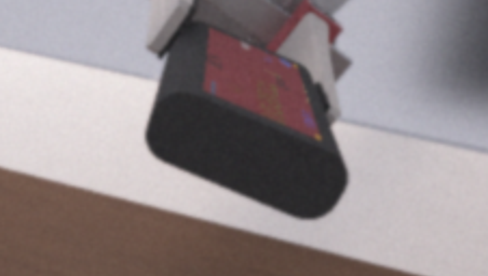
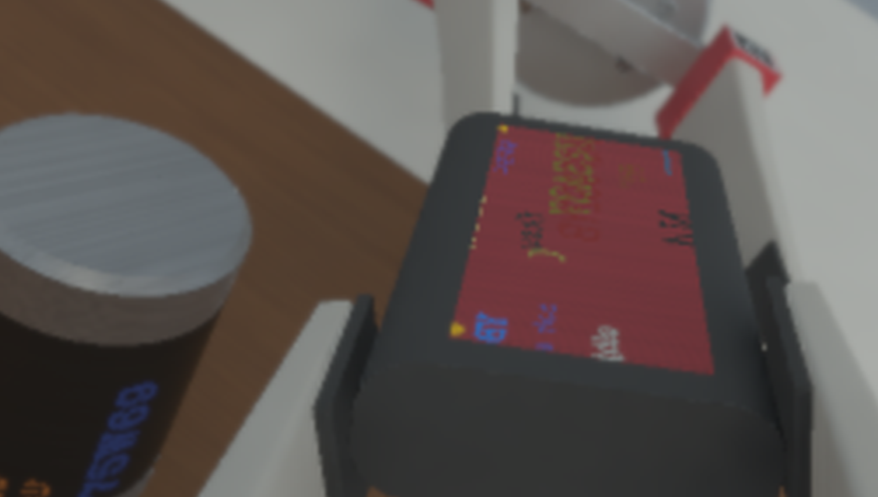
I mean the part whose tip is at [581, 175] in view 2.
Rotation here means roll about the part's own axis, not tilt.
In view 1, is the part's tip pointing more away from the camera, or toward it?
toward
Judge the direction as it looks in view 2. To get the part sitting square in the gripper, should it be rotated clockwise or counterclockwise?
counterclockwise
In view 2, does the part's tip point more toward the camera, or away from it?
away
